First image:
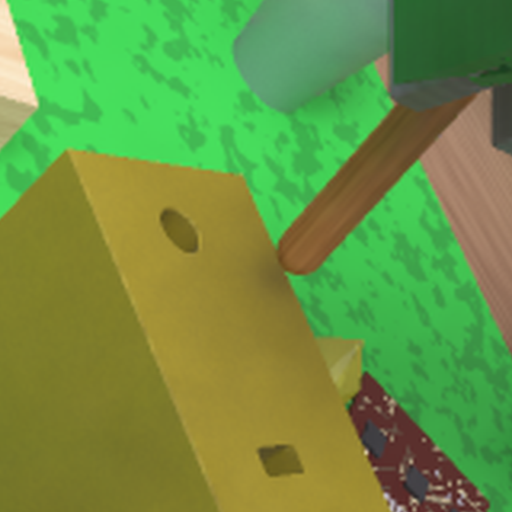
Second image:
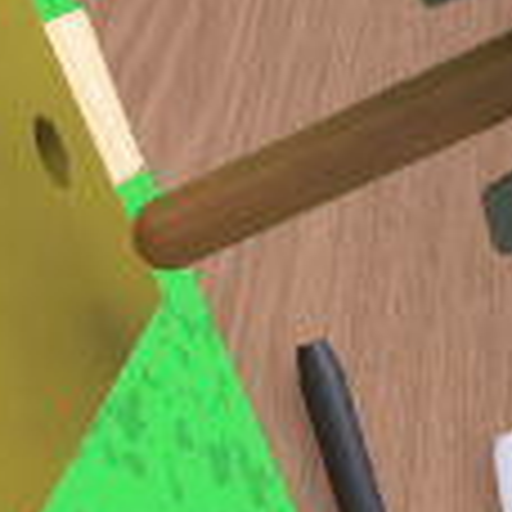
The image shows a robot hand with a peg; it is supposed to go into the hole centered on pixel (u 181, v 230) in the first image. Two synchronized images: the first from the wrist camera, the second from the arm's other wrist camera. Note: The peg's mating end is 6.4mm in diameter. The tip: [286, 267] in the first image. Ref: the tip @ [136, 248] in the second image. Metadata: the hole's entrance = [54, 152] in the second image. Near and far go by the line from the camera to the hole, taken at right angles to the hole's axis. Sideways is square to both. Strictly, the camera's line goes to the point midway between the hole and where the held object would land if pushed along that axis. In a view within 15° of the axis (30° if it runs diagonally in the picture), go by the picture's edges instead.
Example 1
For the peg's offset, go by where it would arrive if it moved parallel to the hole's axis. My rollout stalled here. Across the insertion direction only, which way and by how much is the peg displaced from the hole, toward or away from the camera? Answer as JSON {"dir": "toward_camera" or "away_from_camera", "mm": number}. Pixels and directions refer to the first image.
{"dir": "away_from_camera", "mm": 3.1}

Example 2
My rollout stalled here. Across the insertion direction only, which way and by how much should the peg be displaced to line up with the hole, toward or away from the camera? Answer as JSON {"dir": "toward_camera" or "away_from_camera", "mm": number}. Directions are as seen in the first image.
{"dir": "toward_camera", "mm": 3.1}

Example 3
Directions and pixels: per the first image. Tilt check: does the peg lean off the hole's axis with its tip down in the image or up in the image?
down
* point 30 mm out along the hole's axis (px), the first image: [344, 85]
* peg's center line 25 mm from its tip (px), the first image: [411, 126]
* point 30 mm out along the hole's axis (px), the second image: [357, 28]
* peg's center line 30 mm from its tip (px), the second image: [457, 99]
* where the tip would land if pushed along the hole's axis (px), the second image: [64, 275]
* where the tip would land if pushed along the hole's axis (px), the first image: [249, 296]

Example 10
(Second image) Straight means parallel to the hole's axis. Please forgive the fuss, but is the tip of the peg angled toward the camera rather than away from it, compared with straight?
Yes

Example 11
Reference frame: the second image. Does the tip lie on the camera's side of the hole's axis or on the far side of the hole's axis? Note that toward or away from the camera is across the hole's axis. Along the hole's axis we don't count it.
camera's side
